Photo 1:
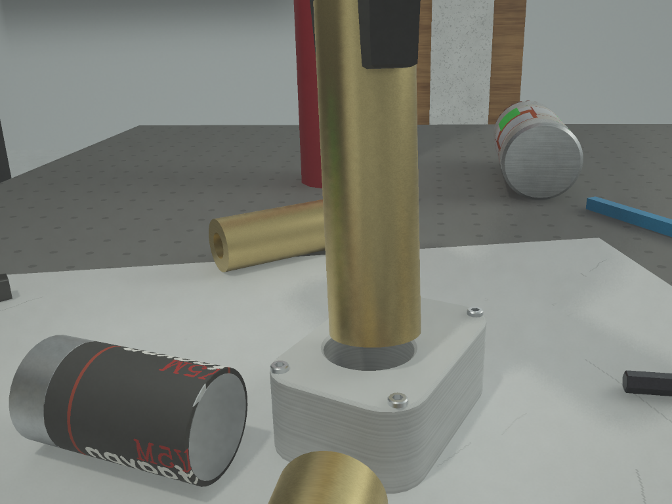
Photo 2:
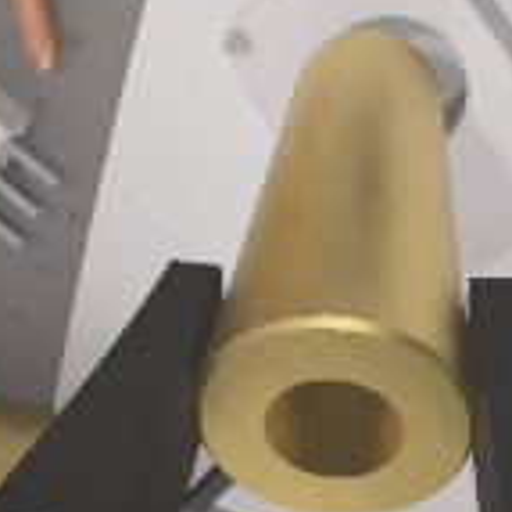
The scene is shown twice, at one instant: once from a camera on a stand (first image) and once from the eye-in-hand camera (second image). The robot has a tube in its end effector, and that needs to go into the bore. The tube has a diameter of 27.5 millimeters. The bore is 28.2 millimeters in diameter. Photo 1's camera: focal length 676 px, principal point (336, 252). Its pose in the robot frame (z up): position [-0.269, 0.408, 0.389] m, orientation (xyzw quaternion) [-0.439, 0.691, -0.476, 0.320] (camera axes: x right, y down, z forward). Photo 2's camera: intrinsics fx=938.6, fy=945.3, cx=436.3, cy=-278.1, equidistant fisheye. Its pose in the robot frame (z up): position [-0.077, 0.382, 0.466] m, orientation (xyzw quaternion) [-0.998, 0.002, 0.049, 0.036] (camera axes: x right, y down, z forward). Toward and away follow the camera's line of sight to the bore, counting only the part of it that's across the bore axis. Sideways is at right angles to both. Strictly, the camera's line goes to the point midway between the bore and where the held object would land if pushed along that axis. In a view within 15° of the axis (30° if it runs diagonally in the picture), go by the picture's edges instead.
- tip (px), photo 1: (375, 331)
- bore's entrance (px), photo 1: (368, 346)
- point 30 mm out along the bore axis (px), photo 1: (368, 255)
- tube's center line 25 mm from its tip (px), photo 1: (372, 250)
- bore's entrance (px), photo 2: (394, 87)
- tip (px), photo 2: (368, 98)
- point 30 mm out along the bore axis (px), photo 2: (369, 142)
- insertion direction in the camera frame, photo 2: [0.10, 0.07, 0.99]
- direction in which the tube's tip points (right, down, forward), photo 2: [-0.03, 0.04, 1.00]
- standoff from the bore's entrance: 7.0 mm
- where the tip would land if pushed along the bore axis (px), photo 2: (374, 87)
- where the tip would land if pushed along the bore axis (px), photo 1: (375, 352)

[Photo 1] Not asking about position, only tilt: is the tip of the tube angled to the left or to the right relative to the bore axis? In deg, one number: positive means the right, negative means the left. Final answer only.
1

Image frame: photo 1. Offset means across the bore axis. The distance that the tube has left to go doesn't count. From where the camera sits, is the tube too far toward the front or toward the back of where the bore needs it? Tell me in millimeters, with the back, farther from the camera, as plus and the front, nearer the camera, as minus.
-3.6 mm

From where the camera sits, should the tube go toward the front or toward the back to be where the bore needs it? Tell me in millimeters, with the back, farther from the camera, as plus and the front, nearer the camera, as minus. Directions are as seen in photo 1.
+3.6 mm

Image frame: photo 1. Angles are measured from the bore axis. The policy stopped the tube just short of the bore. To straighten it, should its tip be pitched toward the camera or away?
Its tip should be pitched away from the camera.

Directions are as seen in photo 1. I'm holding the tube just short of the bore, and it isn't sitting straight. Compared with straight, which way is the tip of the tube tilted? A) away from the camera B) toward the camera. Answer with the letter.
B
